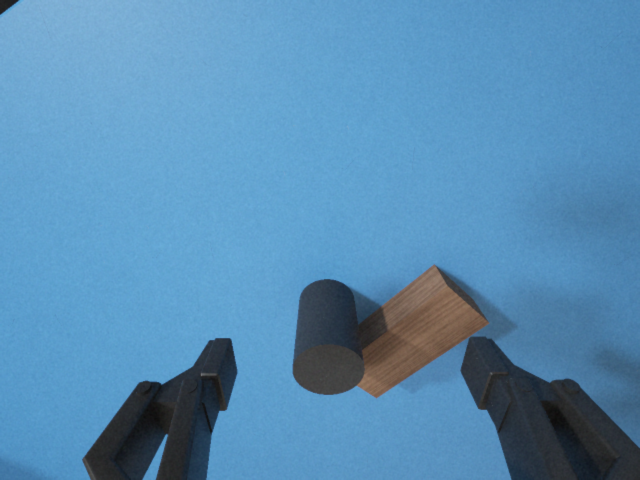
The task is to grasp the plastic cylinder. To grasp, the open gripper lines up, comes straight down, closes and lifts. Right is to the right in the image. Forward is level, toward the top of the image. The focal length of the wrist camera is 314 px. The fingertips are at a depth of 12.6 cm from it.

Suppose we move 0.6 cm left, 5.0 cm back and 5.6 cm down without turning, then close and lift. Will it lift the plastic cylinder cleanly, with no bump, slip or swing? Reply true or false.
true
